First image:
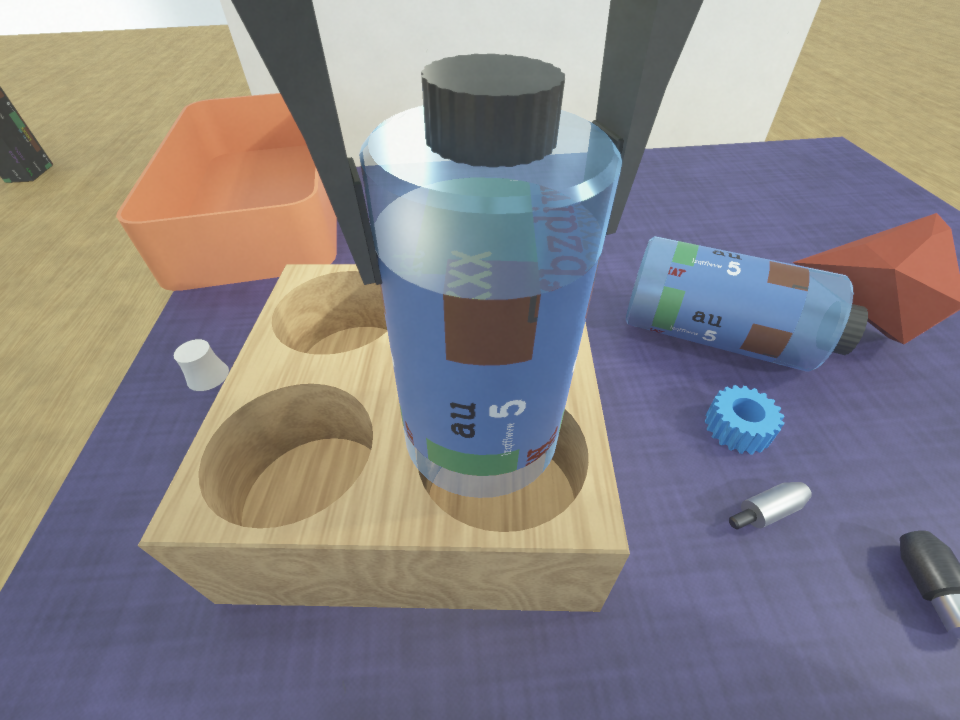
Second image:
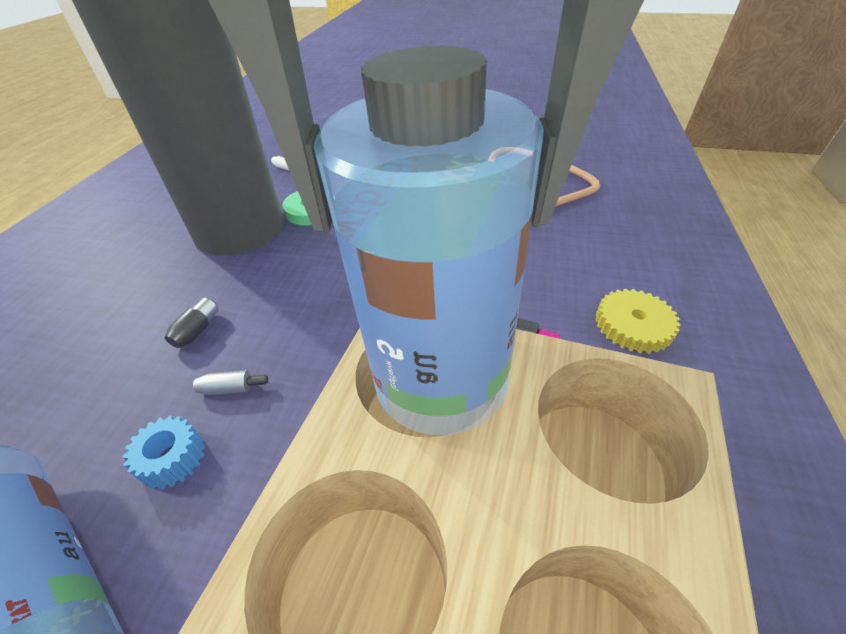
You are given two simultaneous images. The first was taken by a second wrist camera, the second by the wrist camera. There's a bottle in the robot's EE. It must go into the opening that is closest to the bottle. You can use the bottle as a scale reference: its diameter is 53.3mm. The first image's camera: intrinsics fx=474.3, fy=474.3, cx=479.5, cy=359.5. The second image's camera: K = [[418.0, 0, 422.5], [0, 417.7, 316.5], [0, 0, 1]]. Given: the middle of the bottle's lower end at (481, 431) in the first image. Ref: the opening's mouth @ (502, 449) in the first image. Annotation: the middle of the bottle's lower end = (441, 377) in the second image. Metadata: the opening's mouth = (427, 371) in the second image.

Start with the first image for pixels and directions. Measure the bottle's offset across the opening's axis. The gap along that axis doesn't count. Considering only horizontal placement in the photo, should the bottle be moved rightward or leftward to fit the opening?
It should be moved rightward.
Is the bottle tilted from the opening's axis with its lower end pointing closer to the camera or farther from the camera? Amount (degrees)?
0.5° closer
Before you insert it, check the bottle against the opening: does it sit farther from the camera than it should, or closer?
Farther
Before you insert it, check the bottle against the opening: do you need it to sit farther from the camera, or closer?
Closer
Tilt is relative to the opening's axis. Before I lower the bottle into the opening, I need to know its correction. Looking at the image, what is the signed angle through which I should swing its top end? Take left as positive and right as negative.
2.4°
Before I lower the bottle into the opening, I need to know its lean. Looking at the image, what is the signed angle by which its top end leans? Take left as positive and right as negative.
-2.4°
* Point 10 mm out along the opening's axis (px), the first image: (502, 432)
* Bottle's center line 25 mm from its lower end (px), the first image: (482, 385)
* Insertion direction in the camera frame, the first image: [0.02, 0.69, 0.72]
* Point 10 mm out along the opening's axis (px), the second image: (426, 356)
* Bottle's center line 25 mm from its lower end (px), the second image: (438, 336)
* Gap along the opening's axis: 4.4 mm
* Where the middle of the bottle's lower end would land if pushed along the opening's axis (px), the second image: (441, 383)
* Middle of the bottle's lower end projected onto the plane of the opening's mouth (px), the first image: (481, 438)
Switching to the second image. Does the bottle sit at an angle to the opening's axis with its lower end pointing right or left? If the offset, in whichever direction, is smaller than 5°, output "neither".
neither
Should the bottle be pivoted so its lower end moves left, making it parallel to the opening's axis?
Yes
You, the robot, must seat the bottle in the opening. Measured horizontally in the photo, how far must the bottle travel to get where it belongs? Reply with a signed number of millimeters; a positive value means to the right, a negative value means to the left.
-5.8 mm
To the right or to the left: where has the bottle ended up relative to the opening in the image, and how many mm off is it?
To the right, 5.8 mm
